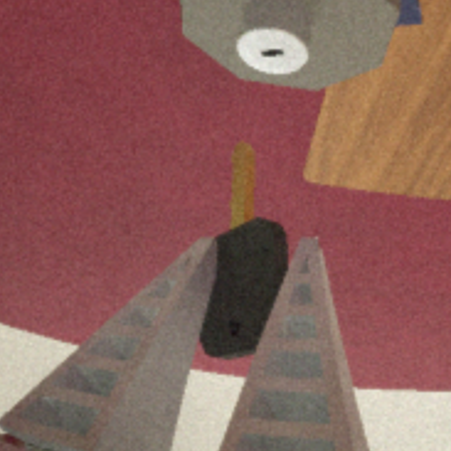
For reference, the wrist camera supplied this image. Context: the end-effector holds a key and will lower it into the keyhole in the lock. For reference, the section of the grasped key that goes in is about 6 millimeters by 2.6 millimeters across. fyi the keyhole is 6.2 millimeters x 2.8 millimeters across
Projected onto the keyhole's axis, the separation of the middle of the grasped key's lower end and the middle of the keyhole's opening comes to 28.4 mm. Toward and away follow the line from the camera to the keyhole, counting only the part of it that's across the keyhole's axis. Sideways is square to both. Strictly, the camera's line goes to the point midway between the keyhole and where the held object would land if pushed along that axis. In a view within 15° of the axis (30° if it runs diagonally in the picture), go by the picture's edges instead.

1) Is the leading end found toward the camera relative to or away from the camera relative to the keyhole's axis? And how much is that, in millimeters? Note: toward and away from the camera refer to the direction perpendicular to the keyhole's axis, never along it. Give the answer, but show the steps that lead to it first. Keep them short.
Leading end at (243, 144), keyhole at (272, 52)
Gap along the axis ≈ 28.4 mm
Pushed straight in, it lands at (261, 47)
Its miss has a component of 3.2 px toward the camera
Scale that way ≈ 2.34 px/mm
Offset = 3.2 / 2.34 = 1.4 mm
Answer: Toward, 1.4 mm
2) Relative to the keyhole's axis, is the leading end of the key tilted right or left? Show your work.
Leading end at (243, 144)
30 mm back along its center line: (240, 269)
If it were straight, that would be at (225, 269)
The difference has a component of 15.2 px right
At about 4.84 px/mm, that's 15.2 / 4.84 = 3.1 mm
Its rear end leans asin(3.1 / 30) = 6° that way, so its leading end points left
Answer: Left
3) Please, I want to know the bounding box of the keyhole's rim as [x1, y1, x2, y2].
[259, 48, 285, 57]
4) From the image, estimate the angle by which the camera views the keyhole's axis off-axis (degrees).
53 degrees
